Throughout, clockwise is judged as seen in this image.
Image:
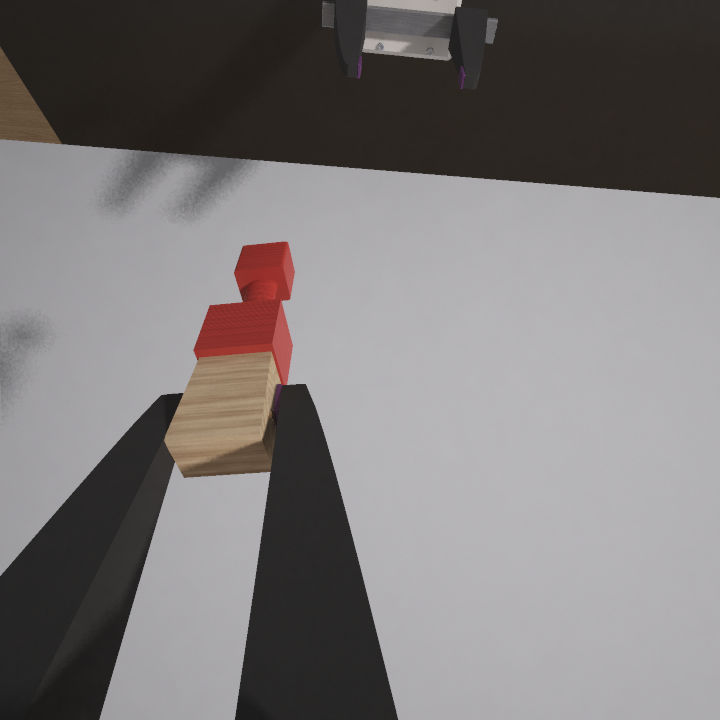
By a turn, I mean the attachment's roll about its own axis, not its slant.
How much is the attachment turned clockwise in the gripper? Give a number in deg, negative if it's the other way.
-5
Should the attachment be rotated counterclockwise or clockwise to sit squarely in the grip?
clockwise
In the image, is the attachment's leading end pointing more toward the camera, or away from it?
away
